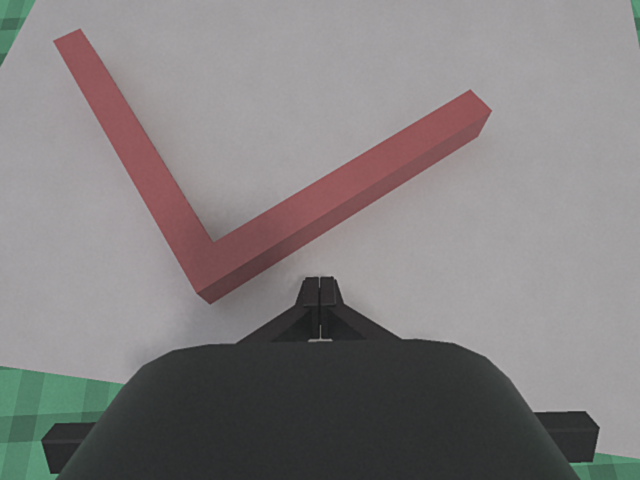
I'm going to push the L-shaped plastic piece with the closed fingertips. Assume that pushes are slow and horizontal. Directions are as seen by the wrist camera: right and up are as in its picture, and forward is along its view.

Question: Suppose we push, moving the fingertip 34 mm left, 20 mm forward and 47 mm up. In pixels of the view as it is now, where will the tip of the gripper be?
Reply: (243, 180)

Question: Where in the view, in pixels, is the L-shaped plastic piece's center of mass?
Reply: (238, 167)

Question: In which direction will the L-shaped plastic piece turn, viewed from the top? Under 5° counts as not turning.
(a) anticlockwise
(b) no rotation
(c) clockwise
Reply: b
